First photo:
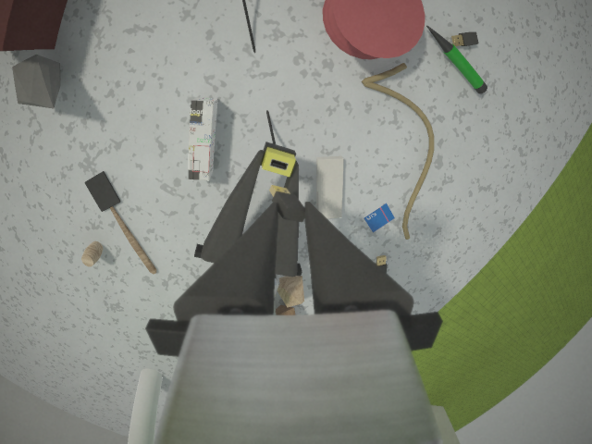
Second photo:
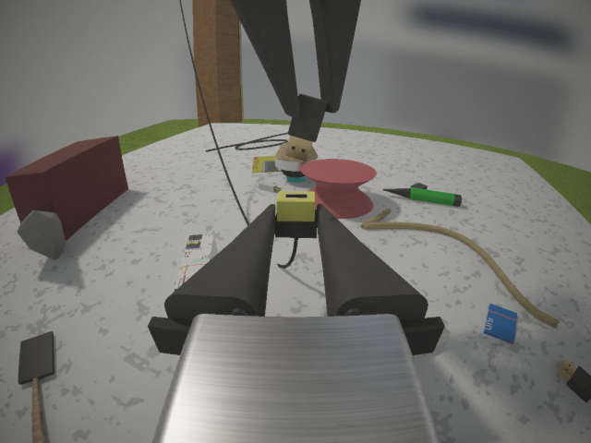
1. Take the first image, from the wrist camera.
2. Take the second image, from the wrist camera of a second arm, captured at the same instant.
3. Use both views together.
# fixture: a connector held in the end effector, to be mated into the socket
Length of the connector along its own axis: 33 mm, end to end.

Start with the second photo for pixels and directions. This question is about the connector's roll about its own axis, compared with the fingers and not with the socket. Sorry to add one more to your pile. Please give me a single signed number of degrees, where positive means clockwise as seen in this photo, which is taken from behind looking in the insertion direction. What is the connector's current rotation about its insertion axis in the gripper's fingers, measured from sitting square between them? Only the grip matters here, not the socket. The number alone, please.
26

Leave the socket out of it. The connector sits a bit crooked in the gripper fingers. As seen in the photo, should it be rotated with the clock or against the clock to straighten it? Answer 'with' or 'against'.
against

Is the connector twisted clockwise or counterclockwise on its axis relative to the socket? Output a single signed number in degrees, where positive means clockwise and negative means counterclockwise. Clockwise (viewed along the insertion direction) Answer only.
4

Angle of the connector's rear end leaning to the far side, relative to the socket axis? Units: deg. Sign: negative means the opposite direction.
-2

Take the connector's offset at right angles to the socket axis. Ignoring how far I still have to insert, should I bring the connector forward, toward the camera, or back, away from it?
I should bring it back.

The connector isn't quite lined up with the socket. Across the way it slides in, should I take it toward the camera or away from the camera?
away

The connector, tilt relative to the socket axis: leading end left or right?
left

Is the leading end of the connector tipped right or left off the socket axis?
left
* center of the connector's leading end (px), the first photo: (277, 189)
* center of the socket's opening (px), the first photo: (279, 164)
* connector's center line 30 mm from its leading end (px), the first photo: (293, 212)
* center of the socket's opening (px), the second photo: (296, 196)
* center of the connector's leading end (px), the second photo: (296, 158)
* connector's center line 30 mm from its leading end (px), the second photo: (311, 104)
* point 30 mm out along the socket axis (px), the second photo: (296, 146)
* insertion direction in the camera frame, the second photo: [0.00, 0.87, 0.48]
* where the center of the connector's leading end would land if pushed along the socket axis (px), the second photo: (296, 202)
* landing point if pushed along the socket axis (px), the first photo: (275, 175)

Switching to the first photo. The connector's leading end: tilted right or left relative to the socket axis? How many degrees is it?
left, 13 degrees

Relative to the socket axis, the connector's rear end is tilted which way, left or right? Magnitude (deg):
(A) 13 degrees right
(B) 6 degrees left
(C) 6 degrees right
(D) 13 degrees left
A

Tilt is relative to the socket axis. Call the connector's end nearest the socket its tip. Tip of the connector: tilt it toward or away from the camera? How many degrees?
Away, 9°

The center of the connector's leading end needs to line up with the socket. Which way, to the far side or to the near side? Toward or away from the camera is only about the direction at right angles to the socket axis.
near side

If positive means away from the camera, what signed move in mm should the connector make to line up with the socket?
-8.3 mm
